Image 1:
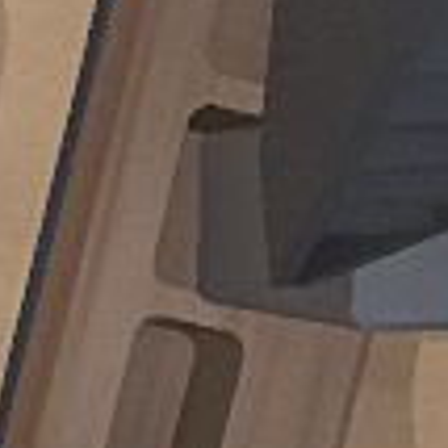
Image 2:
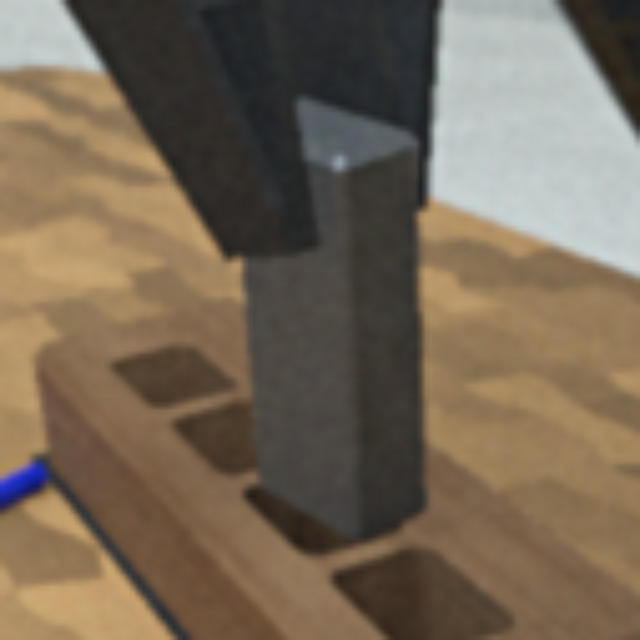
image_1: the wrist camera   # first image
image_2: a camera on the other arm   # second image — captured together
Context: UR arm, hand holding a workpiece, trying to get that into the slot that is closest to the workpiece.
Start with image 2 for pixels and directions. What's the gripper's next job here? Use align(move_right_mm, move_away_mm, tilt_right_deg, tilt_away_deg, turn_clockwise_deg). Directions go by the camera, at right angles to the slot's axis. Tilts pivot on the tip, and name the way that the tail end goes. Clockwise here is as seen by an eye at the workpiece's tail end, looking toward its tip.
align(-2.3, 0.1, -2, 4, 15)
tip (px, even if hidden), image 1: (245, 217)
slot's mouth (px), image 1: (225, 203)
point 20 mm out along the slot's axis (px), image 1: (302, 186)
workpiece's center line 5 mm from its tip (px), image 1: (263, 217)
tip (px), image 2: (341, 500)
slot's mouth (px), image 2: (320, 509)
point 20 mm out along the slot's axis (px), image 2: (301, 328)
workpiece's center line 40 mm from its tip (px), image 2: (321, 127)
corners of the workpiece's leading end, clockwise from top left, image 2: (263, 488), (324, 460), (422, 513), (361, 544)
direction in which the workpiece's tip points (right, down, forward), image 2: [0.06, 0.88, 0.47]
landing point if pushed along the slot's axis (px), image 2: (342, 507)
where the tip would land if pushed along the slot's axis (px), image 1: (243, 217)
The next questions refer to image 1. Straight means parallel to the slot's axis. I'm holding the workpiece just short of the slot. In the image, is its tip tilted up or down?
Up
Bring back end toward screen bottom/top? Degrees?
Toward screen top, 4°
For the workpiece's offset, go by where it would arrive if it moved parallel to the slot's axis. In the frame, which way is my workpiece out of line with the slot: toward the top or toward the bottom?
bottom
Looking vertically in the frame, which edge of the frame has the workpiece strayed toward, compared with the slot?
The bottom edge
